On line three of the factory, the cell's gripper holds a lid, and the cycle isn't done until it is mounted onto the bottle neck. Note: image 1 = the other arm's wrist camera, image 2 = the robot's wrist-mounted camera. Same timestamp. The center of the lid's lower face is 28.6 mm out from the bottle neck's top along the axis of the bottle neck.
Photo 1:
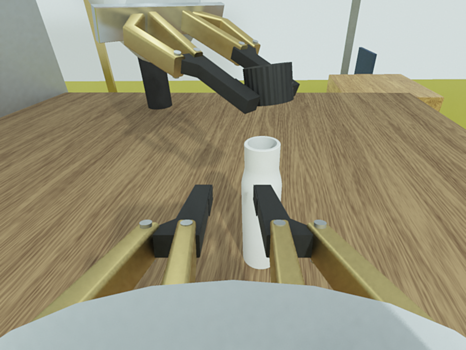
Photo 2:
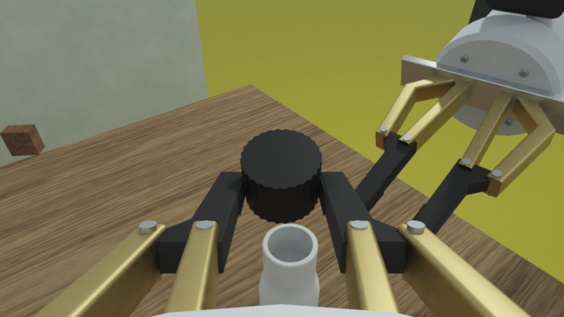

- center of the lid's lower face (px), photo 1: (269,101)
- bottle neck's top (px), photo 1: (262,143)
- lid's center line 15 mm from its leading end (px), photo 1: (267,76)
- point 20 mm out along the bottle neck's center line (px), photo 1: (262,115)
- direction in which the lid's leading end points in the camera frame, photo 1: [0.14, 0.91, 0.40]
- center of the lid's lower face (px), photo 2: (282,192)
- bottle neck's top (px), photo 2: (290,243)
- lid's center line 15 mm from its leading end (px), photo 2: (281,168)
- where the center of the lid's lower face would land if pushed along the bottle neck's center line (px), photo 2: (282,239)
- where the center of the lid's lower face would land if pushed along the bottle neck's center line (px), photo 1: (268,142)
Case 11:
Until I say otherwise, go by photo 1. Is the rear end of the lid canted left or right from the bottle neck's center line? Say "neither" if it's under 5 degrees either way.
left
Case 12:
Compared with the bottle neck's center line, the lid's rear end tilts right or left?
left
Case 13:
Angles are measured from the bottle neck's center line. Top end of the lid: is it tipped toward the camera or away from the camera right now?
away
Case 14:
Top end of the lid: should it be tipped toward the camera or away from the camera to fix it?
toward
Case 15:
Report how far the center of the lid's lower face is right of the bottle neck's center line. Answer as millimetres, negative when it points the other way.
+4
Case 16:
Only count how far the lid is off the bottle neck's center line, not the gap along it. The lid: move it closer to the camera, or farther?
Closer
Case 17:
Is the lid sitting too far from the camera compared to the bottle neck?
Yes
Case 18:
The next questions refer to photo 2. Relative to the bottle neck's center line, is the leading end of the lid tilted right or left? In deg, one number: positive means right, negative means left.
+1
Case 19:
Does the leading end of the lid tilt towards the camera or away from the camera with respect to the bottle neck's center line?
away
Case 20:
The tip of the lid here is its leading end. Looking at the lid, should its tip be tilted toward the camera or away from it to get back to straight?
toward
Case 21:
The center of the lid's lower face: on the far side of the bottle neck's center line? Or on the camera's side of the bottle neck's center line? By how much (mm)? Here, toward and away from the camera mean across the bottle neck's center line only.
3 mm to the far side
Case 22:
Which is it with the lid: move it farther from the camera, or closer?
Move it closer to the camera, 3 mm.
